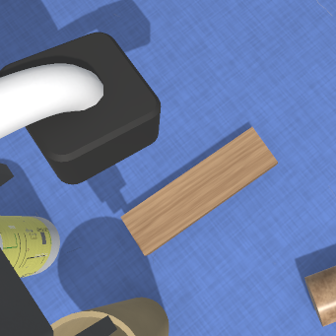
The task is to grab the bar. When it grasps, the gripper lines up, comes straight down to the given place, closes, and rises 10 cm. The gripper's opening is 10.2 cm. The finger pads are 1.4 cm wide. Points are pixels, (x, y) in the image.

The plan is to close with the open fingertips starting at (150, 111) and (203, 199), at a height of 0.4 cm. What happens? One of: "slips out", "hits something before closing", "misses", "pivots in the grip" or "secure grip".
hits something before closing
